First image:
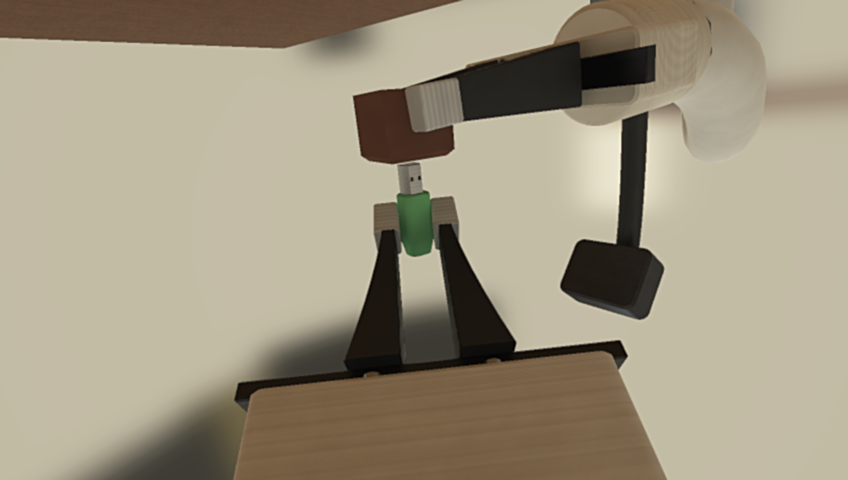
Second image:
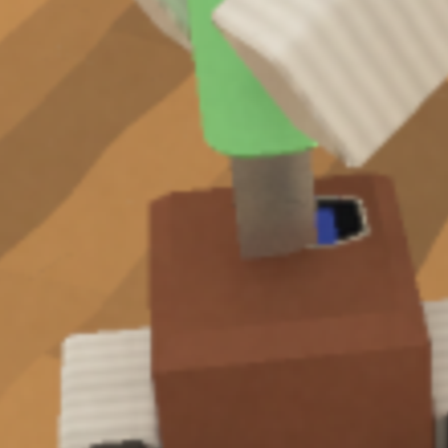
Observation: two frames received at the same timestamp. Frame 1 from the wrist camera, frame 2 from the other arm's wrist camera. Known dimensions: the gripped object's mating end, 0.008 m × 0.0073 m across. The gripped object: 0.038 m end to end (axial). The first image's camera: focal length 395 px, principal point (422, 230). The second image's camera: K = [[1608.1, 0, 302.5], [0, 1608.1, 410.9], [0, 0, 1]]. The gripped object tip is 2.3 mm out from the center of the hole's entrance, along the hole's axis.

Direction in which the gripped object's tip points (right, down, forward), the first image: [-0.09, -0.95, -0.29]
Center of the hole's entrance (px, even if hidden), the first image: (404, 160)
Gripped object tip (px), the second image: (276, 233)
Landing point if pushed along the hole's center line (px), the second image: (278, 253)
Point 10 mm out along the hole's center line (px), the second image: (317, 131)
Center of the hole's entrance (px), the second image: (323, 221)
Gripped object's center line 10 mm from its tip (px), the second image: (268, 141)

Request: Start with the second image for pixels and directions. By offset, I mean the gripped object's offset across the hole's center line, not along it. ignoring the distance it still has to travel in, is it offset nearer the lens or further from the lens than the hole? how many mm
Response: nearer the lens, 5.1 mm
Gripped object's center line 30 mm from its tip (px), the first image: (416, 234)

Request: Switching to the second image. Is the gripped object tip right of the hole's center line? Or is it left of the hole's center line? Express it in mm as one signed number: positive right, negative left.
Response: -4.6

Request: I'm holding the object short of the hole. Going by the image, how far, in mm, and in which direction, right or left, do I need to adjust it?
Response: 4.6 mm, right
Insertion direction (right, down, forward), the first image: [-0.09, -0.95, -0.29]
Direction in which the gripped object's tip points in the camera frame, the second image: [0.07, 0.77, 0.64]
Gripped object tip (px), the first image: (409, 163)
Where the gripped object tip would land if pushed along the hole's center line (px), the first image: (409, 158)
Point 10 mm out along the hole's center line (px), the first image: (407, 185)

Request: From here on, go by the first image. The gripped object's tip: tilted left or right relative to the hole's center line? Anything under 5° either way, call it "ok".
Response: ok
